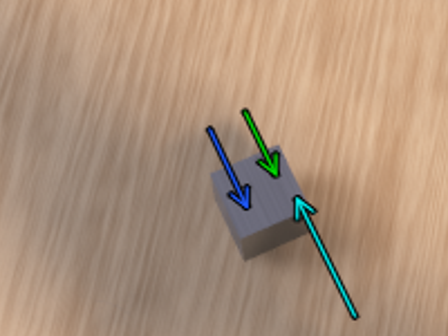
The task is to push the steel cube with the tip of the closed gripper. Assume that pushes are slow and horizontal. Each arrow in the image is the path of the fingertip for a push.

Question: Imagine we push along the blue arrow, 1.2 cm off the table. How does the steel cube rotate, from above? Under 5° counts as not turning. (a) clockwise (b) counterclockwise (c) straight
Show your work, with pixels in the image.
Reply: The push goes from (209, 129) to (246, 206).
In the image, it goes mostly down.
The center of mass is at (261, 203).
The push's line passes left of the center of mass.
Pushing down, left of the center of mass, turns it counterclockwise.
Answer: b
